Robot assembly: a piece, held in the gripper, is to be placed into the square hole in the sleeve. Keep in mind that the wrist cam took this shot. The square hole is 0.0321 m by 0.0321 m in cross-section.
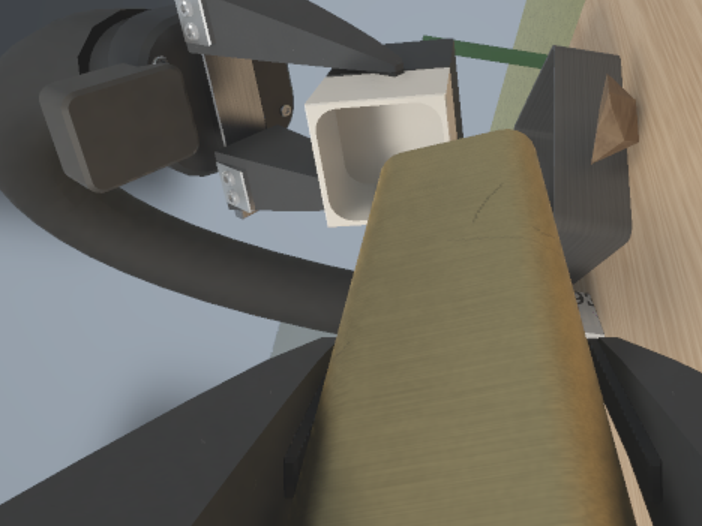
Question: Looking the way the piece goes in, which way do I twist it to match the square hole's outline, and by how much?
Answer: Clockwise, 9°

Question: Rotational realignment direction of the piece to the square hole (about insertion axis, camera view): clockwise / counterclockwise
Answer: clockwise

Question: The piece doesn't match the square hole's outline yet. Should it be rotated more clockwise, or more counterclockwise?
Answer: It should be rotated more clockwise.

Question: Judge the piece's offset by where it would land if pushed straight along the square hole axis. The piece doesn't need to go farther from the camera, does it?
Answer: Yes, it does.

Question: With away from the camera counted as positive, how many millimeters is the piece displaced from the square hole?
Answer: -9.7 mm

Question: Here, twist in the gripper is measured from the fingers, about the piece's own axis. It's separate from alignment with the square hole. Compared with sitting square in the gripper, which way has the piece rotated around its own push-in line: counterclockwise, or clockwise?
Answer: It has rotated counterclockwise, by 13 degrees.

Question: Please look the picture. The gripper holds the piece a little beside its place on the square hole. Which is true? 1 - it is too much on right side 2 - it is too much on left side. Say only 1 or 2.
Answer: 1

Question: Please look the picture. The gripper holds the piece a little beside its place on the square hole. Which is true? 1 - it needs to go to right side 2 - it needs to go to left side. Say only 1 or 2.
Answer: 2
